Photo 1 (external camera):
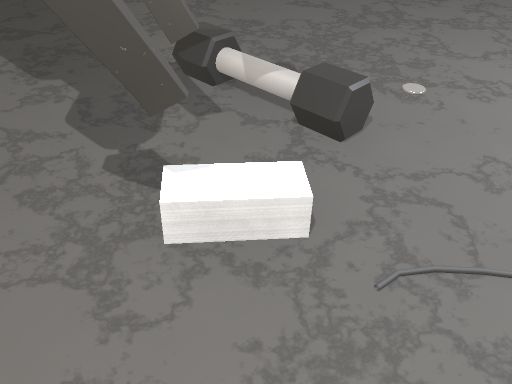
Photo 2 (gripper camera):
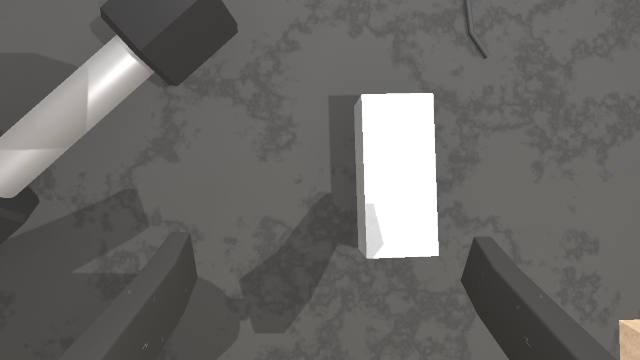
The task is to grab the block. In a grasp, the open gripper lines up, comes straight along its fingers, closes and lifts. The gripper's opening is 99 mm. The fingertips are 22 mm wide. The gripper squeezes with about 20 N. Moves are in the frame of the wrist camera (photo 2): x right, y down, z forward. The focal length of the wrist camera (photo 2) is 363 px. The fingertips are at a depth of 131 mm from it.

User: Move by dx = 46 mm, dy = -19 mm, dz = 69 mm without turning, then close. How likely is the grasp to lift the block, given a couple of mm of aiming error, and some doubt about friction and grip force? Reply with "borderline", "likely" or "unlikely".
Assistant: likely

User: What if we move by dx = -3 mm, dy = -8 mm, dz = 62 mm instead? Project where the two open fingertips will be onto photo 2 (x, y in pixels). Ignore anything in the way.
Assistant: (229, 216) and (415, 220)

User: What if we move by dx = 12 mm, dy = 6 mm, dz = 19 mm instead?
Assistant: (238, 260) and (477, 263)

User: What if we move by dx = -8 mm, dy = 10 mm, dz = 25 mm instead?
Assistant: (195, 266) and (425, 269)

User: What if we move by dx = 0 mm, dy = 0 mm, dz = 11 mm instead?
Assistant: (204, 250) and (455, 253)

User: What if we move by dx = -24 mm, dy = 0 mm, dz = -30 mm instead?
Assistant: (68, 278) and (423, 282)

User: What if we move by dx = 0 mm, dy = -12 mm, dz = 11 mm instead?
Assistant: (204, 219) and (455, 224)

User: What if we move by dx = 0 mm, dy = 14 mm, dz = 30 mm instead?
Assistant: (217, 272) and (440, 275)
